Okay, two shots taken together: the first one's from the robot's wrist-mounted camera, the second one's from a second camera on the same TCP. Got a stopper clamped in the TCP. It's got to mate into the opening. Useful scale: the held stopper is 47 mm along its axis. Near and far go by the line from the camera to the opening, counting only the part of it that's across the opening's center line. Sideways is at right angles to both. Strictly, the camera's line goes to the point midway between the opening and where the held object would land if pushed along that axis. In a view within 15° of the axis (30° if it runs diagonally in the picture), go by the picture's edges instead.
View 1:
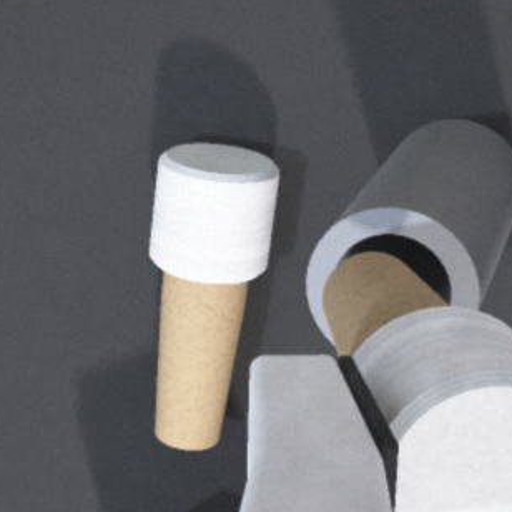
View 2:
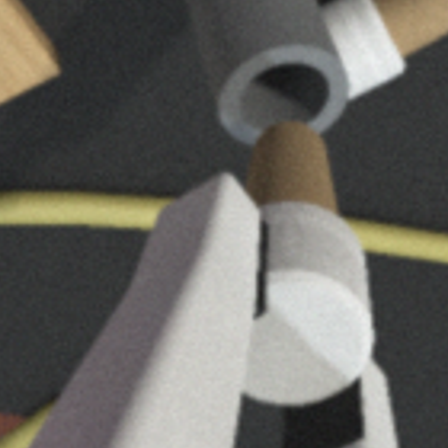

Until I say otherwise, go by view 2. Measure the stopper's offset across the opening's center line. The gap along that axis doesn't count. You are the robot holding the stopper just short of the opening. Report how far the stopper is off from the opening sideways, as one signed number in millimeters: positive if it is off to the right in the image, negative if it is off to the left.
-2.2 mm

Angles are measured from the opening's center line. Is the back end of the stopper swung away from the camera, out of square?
No

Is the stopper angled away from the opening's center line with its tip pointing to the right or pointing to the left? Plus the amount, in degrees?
right, 8 degrees

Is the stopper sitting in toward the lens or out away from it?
out

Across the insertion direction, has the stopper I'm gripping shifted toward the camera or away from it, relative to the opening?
It has shifted away from the camera.
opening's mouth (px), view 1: (390, 290)
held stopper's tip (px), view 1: (369, 297)
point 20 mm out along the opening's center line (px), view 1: (354, 351)
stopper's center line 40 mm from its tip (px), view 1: (467, 449)
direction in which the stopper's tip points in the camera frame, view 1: [-0.01, -0.29, 0.96]
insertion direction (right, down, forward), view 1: [0.37, -0.30, 0.88]
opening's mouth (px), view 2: (285, 98)
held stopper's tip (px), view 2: (289, 154)
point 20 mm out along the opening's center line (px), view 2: (319, 193)
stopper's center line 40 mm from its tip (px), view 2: (289, 311)
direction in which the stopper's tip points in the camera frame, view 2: [-0.01, -0.45, 0.89]
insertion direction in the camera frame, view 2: [-0.24, -0.68, 0.69]
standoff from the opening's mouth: 9.9 mm
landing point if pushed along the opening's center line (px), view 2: (273, 109)
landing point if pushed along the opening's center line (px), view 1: (387, 270)
